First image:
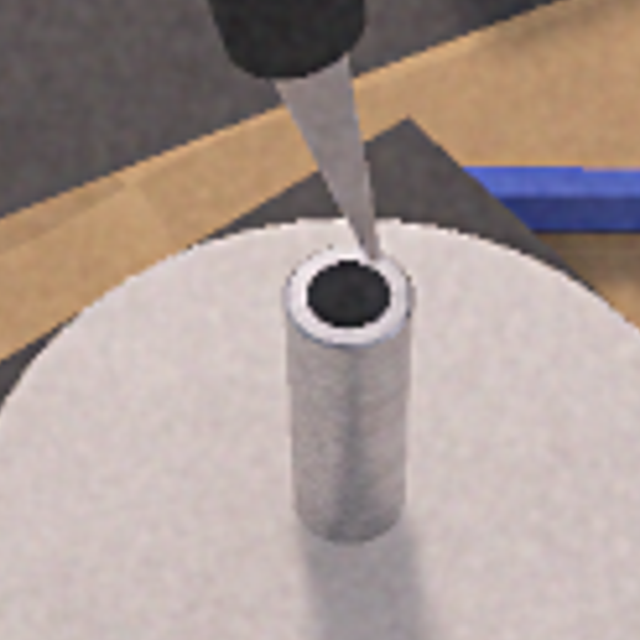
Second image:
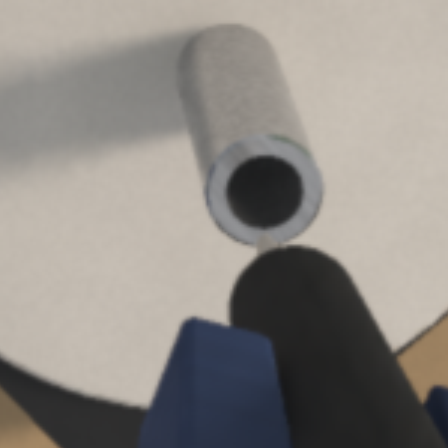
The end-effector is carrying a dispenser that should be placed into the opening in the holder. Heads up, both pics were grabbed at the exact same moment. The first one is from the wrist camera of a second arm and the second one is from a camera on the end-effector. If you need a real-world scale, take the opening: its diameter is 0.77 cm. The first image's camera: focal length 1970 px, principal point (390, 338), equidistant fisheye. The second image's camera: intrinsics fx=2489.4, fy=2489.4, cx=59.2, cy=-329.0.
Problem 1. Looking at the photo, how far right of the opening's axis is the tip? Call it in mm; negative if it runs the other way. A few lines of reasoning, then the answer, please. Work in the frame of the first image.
Tip at (374, 257), opening at (348, 294)
Gap along the axis ≈ 6.5 mm
Pushed straight in, it lands at (373, 302)
Its miss has a component of 25.2 px right
Scale that way ≈ 11.23 px/mm
Offset = 25.2 / 11.23 = 2.2 mm
Final answer: 2.2
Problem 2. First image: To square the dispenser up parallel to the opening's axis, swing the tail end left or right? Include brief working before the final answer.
Tip at (374, 257)
30 mm back along its center line: (294, 22)
If it were straight, that would be at (378, 9)
The difference has a component of 84.0 px left
At about 13.42 px/mm, that's 84.0 / 13.42 = 6.3 mm
Its tail end leans asin(6.3 / 30) = 12° that way, so its tip points right
Final answer: right
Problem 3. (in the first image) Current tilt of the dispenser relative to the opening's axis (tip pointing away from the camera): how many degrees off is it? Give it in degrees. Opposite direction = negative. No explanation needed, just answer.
1
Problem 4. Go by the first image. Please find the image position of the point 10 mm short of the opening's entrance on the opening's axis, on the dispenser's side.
(348, 223)
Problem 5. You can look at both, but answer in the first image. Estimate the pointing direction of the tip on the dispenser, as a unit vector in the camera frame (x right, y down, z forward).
[0.19, 0.55, 0.81]
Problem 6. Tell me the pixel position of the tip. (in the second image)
(264, 241)
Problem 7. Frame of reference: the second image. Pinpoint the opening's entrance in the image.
(264, 192)
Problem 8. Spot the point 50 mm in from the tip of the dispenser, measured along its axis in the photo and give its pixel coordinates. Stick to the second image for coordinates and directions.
(320, 372)
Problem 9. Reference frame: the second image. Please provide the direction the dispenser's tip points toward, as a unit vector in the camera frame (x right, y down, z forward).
[0.00, 0.03, 1.00]
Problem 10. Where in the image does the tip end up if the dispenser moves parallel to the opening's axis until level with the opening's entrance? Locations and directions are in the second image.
(256, 214)
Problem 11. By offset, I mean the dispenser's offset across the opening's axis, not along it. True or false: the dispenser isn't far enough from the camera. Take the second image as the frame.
False
